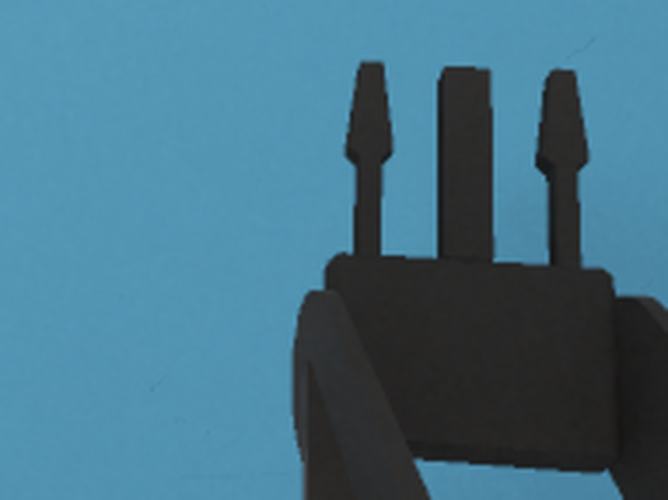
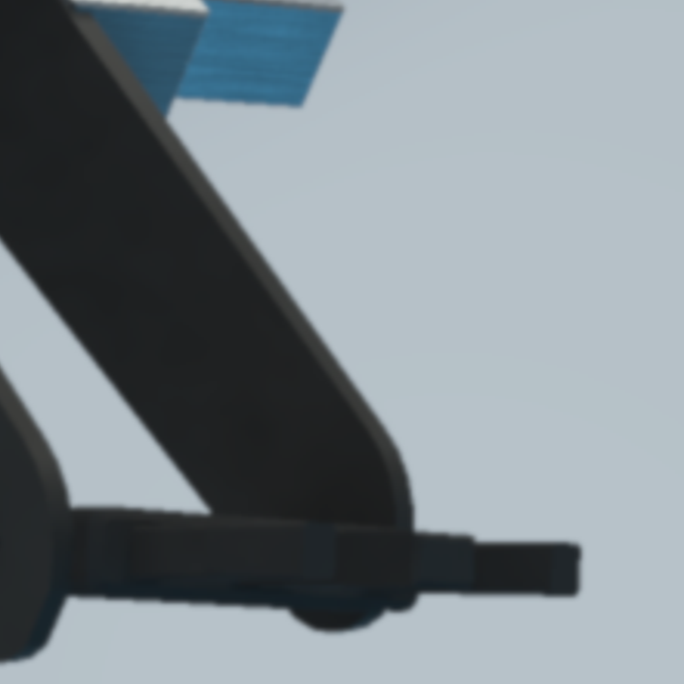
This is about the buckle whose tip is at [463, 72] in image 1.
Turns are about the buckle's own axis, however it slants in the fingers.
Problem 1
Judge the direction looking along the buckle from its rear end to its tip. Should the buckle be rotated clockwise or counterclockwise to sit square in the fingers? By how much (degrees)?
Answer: 6° clockwise
